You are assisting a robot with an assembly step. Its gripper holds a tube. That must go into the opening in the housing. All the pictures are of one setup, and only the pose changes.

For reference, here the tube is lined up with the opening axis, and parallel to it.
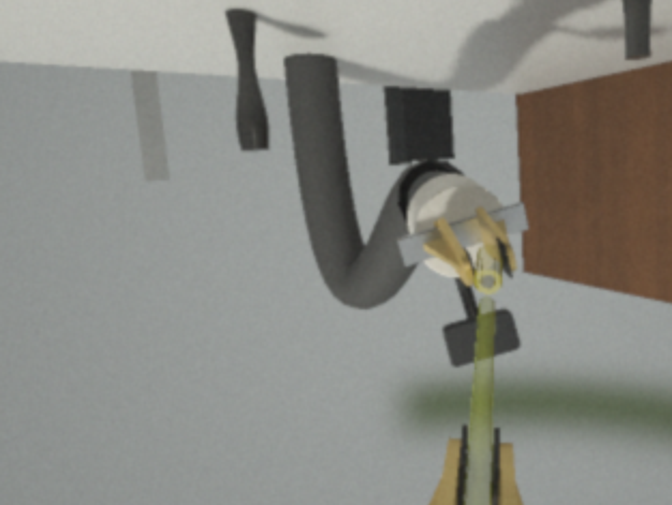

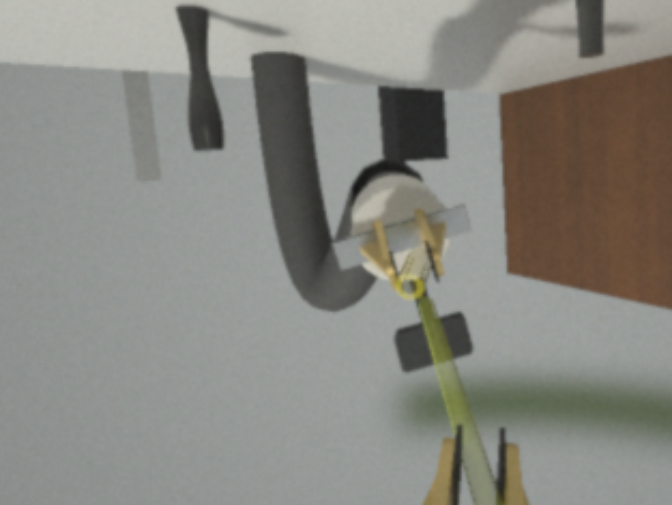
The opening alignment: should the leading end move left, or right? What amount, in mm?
11 mm left
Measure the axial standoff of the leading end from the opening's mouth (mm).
14

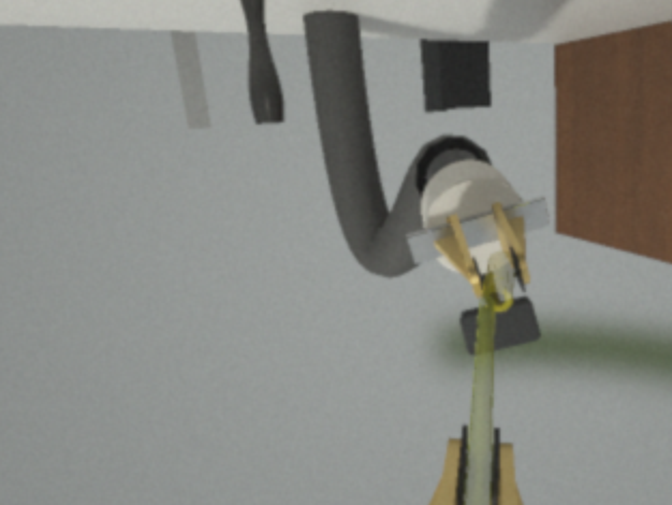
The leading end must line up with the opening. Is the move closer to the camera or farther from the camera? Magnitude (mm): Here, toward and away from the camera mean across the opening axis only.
2 mm closer
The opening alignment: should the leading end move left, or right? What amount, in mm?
5 mm right
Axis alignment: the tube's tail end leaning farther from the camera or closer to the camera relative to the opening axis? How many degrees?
7.4° closer
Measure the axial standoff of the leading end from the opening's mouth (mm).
2
